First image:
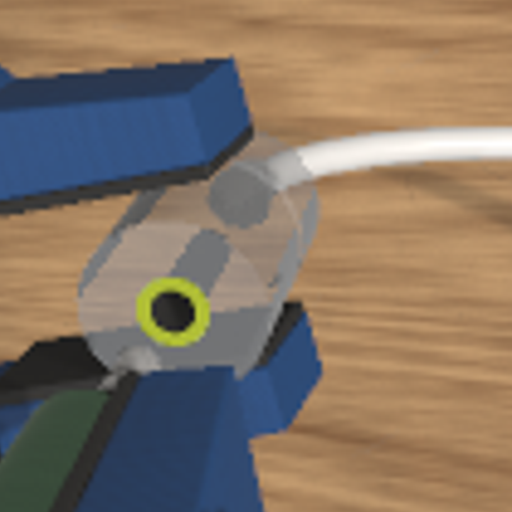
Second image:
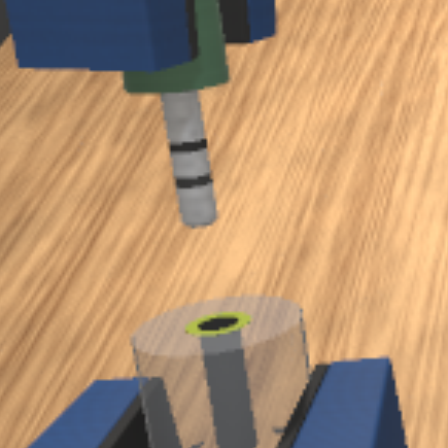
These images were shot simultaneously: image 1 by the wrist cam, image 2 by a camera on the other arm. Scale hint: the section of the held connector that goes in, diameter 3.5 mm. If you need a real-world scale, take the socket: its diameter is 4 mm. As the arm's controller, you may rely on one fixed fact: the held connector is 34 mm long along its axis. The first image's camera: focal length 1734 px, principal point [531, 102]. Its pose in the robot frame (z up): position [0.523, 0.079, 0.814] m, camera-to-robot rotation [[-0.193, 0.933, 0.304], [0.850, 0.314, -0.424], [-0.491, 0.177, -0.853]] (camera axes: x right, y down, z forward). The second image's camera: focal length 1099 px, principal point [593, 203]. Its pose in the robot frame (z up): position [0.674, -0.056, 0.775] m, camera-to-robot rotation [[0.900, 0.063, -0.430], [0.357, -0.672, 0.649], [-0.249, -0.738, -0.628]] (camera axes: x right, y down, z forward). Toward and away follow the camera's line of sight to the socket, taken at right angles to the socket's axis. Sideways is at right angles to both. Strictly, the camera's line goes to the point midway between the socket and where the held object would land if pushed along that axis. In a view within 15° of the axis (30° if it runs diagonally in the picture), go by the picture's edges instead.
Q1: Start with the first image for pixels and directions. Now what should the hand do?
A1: It's lined up and straight, so push it straight in.
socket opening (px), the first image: [173, 311]
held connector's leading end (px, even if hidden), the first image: [140, 363]
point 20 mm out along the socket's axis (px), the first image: [107, 422]
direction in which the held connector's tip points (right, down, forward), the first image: [0.05, -0.30, 0.95]
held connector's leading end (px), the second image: [200, 224]
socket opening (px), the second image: [218, 323]
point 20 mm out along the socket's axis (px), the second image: [188, 132]
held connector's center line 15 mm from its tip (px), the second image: [176, 75]
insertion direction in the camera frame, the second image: [0.06, 0.96, 0.26]
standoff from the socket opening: 10.6 mm
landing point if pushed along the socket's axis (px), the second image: [216, 323]
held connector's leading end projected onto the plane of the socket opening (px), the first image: [172, 309]
